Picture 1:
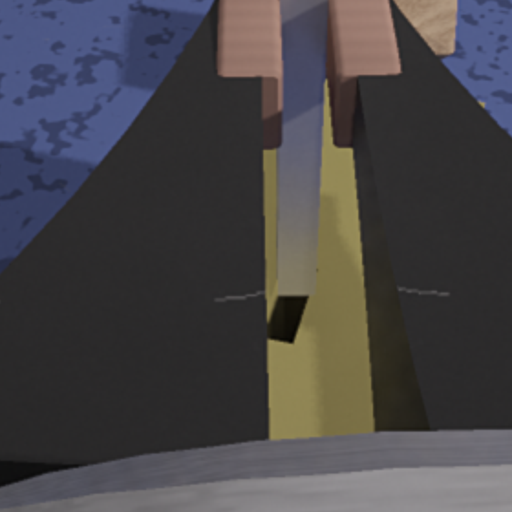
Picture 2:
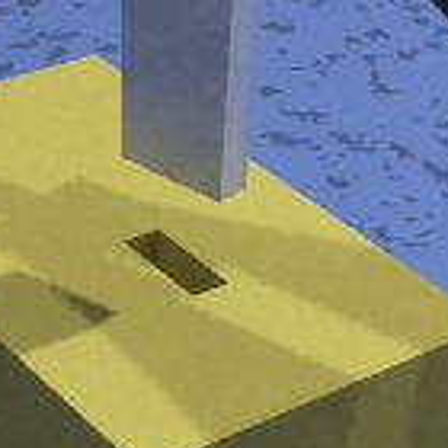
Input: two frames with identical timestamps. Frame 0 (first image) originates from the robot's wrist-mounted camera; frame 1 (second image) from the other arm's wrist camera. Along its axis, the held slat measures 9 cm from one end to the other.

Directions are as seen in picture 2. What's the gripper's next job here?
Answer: Tilt the held slat's top 2° left, pivoting on its tip. Turn it 16° clockwise, as seen from its top. Shift the held slat 0.001 m left and 0.001 m towards the camera. Then slide it straight in.
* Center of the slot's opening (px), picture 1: (288,302)
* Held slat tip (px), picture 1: (294,254)
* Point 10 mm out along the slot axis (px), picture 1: (287,265)
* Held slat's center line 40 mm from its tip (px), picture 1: (298,71)
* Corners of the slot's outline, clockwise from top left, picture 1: (283,262), (317,268), (293,344), (256,337)
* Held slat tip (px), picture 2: (183,173)
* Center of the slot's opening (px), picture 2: (175,262)
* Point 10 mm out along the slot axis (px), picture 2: (174,196)
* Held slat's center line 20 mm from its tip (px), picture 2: (189,23)
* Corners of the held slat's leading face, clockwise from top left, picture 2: (120,158), (148,143), (246,188), (219,204)
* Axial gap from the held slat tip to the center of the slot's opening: 0.013 m
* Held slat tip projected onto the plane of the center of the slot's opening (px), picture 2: (183,260)
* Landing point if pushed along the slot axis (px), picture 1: (295,304)
